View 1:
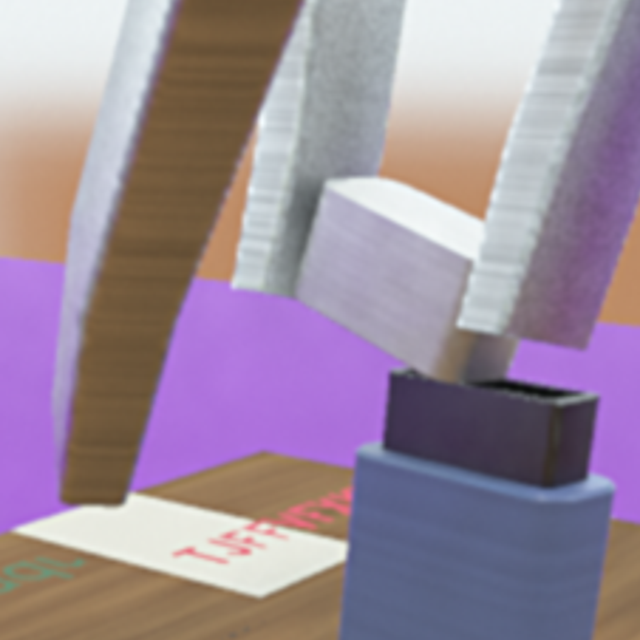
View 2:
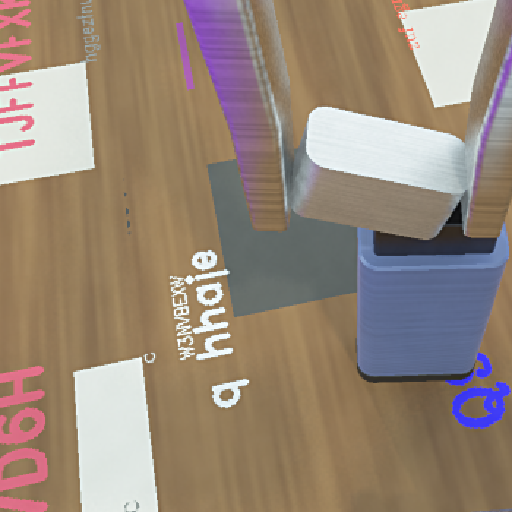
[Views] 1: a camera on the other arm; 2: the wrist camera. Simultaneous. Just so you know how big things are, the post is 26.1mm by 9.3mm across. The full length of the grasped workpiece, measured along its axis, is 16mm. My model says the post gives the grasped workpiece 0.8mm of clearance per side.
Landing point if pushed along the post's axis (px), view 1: x=392, y=364
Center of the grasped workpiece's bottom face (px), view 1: x=396, y=333
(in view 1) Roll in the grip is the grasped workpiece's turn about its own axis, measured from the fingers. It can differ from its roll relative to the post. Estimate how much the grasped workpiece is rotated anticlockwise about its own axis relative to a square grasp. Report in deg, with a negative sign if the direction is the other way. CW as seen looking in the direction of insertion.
0
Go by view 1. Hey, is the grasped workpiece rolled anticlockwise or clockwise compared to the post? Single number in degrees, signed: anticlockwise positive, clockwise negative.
-4
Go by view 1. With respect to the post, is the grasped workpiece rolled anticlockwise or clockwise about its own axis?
Clockwise
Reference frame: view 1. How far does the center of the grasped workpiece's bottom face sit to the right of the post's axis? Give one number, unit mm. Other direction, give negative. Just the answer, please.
-12
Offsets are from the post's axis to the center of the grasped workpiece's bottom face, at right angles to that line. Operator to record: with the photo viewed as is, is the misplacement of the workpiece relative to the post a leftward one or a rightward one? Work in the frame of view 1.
Leftward
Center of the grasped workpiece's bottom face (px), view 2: x=365, y=200
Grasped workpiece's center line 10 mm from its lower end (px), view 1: x=419, y=262
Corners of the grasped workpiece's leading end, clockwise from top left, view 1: x=281, y=291, x=354, y=286, x=519, y=378, x=443, y=387
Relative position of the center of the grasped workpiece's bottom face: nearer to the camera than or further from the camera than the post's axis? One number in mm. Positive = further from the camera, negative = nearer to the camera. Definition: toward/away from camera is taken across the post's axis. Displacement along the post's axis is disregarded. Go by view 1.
8
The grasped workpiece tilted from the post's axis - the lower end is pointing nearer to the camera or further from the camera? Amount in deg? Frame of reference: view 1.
10° further
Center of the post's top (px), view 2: x=437, y=207
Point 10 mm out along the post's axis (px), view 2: x=442, y=177
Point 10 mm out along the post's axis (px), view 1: x=500, y=303
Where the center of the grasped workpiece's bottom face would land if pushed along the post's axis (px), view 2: x=365, y=212
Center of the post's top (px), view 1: x=490, y=382
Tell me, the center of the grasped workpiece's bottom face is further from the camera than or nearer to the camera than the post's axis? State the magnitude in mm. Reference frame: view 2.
3 mm nearer
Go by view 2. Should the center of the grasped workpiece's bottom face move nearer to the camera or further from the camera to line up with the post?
Further
